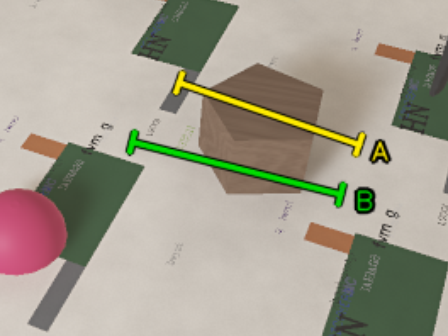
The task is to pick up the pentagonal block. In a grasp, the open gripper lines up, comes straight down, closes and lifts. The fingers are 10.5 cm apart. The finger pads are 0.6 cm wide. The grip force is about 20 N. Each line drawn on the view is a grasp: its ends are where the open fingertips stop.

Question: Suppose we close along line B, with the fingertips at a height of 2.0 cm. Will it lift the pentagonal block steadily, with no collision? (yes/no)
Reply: no
